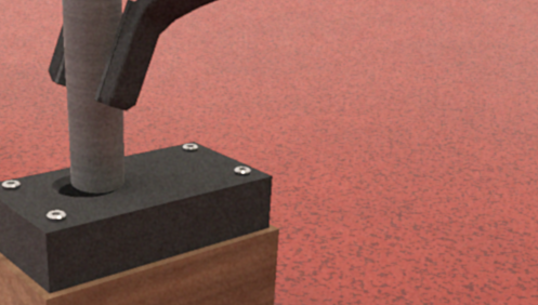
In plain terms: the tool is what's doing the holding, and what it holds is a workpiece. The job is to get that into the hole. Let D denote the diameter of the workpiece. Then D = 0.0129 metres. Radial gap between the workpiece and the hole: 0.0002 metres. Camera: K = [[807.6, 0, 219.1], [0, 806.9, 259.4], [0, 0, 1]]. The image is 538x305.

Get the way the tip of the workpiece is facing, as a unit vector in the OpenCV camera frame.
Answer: [-0.05, 0.85, 0.53]

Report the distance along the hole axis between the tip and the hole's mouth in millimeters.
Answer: 1 mm

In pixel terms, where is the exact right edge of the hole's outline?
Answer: (113, 184)

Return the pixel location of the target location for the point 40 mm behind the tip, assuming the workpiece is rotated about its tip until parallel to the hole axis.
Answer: (92, 10)

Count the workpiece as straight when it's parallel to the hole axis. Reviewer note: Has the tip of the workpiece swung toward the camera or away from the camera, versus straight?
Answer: The tip has swung 6° away from the camera.

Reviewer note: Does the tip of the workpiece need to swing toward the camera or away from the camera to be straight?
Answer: The tip needs to swing 6° toward the camera.

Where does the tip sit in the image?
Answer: (98, 180)

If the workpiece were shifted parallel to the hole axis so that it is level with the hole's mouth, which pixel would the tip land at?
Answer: (98, 183)

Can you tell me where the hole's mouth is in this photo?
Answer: (85, 185)

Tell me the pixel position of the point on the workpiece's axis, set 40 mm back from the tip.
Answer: (92, 15)

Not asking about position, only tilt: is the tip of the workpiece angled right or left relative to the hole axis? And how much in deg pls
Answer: 0°

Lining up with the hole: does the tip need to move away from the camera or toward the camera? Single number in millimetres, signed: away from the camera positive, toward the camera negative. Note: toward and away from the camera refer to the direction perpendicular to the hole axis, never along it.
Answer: -1

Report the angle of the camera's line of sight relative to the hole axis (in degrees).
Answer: 69°

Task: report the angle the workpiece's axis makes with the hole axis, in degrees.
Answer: 6°
